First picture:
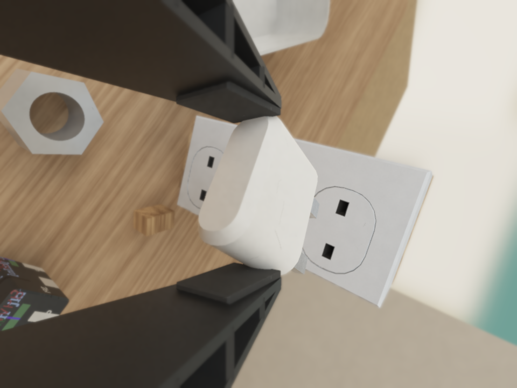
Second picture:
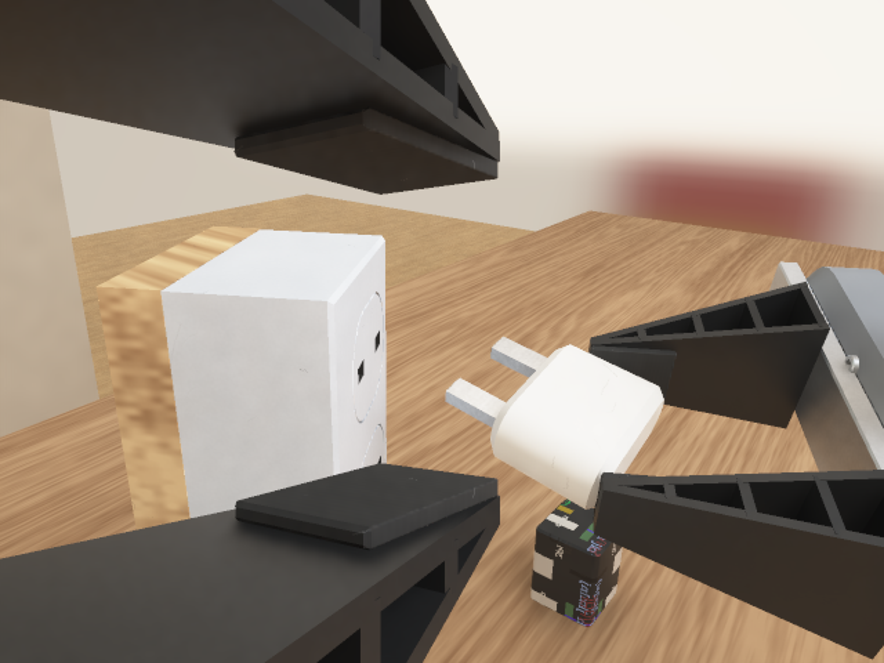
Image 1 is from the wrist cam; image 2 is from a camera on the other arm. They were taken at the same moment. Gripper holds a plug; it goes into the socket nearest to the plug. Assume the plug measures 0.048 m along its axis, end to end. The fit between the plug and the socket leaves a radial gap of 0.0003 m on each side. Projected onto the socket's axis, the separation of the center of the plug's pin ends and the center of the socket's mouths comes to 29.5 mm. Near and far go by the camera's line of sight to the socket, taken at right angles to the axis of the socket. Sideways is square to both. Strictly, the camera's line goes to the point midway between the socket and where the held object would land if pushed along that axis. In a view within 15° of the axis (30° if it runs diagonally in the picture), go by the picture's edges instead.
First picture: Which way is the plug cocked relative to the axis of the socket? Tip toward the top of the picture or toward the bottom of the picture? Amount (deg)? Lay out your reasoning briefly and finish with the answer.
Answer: Tip at [308, 237]
30 mm back along its center line: [268, 200]
If it were straight, that would be at [267, 251]
The difference has a component of 48.1 px toward the top of the picture
At about 3.35 px/mm, that's 48.1 / 3.35 = 14.4 mm
Its rear end leans asin(14.4 / 30) = 29° that way, so its tip points toward the bottom of the picture
Answer: 29° down
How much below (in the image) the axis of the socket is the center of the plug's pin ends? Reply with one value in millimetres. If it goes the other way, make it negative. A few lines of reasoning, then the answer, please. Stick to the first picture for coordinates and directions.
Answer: Tip at [308, 237], socket at [335, 230]
Gap along the axis ≈ 29.5 mm
Pushed straight in, it lands at [332, 228]
Its miss has a component of 1.9 px toward the top of the picture
Scale that way ≈ 2.17 px/mm
Offset = 1.9 / 2.17 = 0.9 mm
Answer: -0.9
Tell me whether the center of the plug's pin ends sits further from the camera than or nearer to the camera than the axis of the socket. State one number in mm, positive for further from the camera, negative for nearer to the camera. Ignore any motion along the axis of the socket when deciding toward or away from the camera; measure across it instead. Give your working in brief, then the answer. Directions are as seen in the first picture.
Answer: The first picture: tip at [308, 237], socket at [335, 230]
The second picture: tip at [474, 367], socket at [369, 355]
Let g be the gap along the axis, d the offset away from the first picture's camera, and s the offset downward in the first picture
s ≈ -0.9 mm
In the first picture it looks 10.4 mm out along the axis: 0.32 g + 0.95 d + 0.01 s = 10.4
In the second picture it looks 29.1 mm out along the axis: 0.98 g + 0.18 d + 0.08 s = 29.1
Solving: g = 29.6 mm, d = 1.0 mm
Answer: 1.0
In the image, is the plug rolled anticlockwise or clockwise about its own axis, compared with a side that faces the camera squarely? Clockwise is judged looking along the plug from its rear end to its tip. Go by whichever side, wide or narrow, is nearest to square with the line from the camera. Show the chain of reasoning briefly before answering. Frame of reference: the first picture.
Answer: Across its tip, its midline runs from [299, 273] to [315, 204]
Square to the camera, that would run from [282, 264] to [333, 210]
So it's rolled about 35° anticlockwise
Answer: Anticlockwise
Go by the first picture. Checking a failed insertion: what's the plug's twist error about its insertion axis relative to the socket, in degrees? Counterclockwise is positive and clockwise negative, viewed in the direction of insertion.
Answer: 18°
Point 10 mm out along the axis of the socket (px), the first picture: [328, 232]
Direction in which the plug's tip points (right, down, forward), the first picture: [0.53, 0.49, 0.69]
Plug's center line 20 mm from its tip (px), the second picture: [536, 399]
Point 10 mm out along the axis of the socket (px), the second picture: [404, 358]
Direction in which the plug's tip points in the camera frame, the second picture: [-0.81, -0.41, 0.42]
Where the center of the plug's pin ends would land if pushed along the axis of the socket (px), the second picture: [369, 360]
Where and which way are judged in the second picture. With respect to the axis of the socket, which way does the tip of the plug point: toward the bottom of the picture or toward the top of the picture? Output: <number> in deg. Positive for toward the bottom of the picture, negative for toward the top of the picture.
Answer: -22
